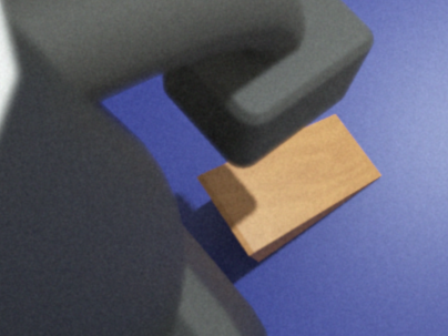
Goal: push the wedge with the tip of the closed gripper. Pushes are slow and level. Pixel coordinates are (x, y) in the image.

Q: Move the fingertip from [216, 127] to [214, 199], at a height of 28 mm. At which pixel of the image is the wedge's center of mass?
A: [279, 192]

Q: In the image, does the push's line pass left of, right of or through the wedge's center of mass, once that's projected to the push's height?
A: Left of it

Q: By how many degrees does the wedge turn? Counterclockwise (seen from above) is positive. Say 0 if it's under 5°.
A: 33
